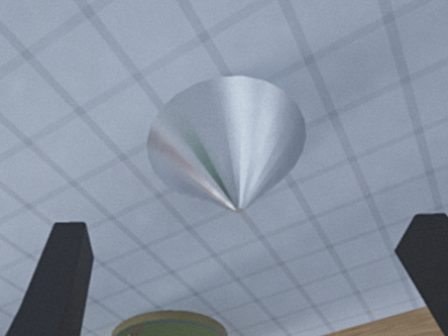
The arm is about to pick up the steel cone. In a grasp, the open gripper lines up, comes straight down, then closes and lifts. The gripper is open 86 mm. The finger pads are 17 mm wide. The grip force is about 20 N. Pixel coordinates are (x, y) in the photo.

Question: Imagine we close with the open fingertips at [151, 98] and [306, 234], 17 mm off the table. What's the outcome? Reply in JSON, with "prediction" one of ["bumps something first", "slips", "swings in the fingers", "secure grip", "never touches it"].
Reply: {"prediction": "slips"}
